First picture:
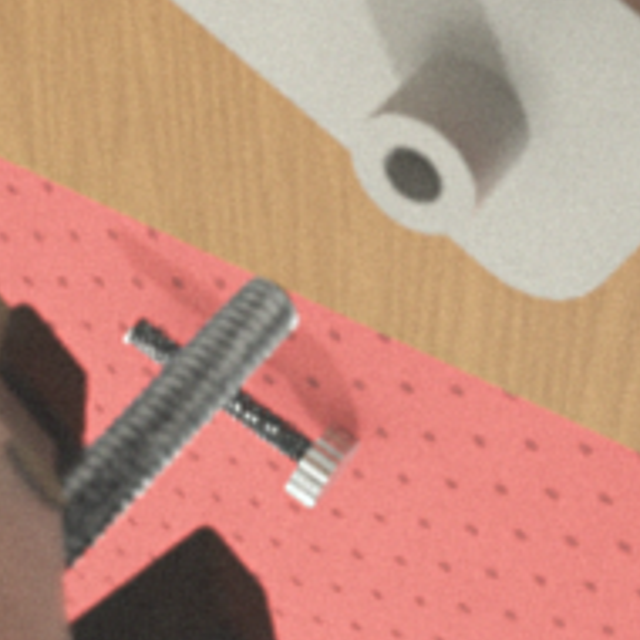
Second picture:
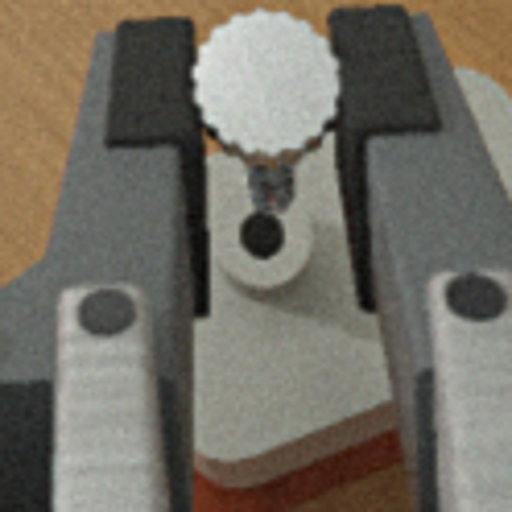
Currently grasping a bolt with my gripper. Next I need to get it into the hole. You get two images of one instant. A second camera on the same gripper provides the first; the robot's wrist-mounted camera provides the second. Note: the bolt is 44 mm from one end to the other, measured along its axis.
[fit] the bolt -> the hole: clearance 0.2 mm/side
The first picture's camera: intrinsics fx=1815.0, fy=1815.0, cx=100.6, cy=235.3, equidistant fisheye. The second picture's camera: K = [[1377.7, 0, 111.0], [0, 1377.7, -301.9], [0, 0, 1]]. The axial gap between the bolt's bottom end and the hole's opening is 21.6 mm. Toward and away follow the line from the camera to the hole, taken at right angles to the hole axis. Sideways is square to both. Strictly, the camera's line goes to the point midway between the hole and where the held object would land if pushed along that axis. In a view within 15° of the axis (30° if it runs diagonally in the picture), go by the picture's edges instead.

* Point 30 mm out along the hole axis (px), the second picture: (257,174)
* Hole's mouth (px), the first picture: (412,175)
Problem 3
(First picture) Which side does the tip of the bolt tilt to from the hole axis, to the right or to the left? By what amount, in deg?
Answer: 0 degrees
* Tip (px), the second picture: (271,191)
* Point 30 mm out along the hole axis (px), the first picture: (227,376)
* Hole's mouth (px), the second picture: (262,234)
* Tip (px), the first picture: (271,302)
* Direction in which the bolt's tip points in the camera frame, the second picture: [0.11, 0.55, 0.83]
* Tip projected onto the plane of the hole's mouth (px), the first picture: (402,162)
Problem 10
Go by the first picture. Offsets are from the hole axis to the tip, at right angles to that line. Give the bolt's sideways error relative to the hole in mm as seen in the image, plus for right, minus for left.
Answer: -1.5 mm
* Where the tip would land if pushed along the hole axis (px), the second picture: (273,233)
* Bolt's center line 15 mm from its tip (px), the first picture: (169,412)
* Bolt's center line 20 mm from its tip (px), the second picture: (269,147)
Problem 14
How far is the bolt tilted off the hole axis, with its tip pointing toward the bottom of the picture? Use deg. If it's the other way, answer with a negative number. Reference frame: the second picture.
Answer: -1
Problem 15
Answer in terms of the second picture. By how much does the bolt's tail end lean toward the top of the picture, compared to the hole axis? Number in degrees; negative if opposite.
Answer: -1
